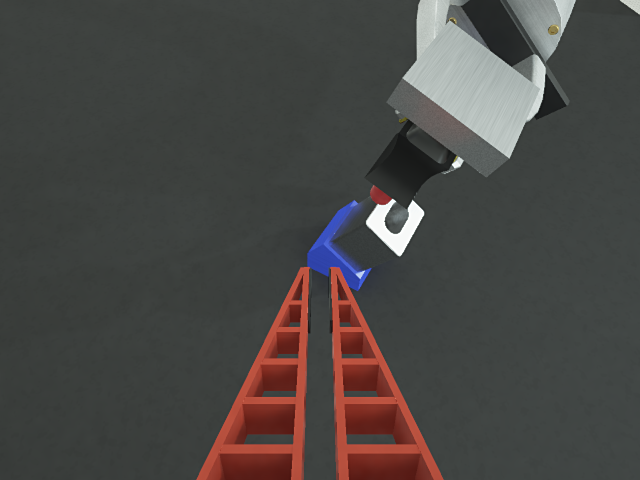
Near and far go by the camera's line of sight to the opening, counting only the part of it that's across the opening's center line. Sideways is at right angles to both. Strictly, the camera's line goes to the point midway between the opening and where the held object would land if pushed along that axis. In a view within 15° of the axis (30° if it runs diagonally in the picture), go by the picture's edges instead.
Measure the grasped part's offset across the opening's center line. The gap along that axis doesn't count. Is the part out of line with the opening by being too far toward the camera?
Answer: Yes
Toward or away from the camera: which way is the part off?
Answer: Toward the camera
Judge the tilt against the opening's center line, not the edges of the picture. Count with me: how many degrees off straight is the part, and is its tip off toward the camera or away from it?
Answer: 5 degrees, away from the camera.
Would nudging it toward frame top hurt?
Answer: Yes
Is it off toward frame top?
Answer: Yes
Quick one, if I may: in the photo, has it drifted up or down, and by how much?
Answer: Up, 14.7 mm
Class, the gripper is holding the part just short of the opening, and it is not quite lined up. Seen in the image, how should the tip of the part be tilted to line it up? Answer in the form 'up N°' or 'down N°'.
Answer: up 11°
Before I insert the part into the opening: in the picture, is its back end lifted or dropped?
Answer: Lifted
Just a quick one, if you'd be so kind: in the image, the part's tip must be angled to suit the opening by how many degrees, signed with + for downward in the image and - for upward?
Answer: -11°
